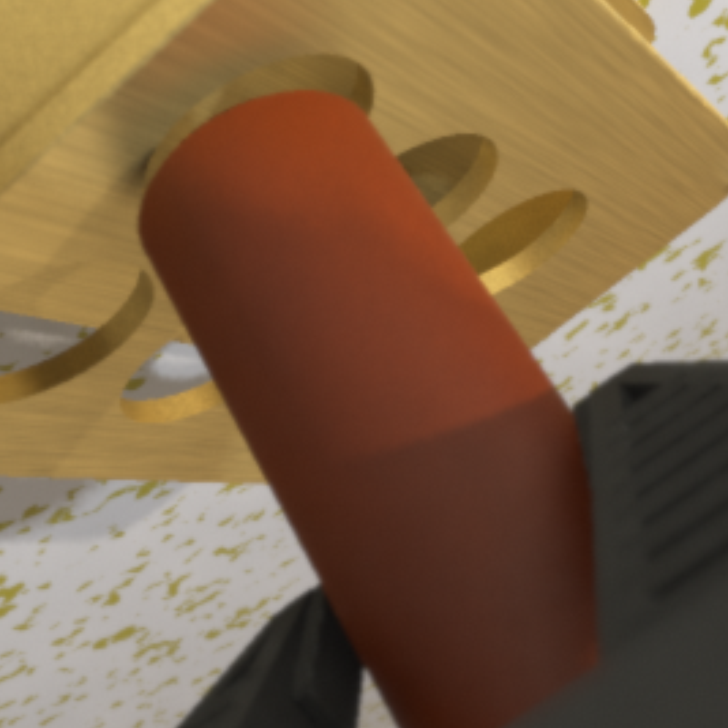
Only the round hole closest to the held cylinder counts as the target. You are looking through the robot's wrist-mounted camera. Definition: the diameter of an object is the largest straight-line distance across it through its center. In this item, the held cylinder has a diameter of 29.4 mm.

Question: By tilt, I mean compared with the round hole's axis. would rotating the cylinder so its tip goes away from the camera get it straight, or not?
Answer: no
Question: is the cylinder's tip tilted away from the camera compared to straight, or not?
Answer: yes
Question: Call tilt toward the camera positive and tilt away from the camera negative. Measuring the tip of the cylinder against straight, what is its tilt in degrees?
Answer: -10°
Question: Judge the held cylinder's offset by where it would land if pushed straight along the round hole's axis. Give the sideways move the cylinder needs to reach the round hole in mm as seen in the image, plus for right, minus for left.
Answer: +3 mm
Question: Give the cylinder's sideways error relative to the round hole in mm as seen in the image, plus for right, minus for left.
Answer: -3 mm
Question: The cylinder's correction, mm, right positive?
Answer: 3 mm
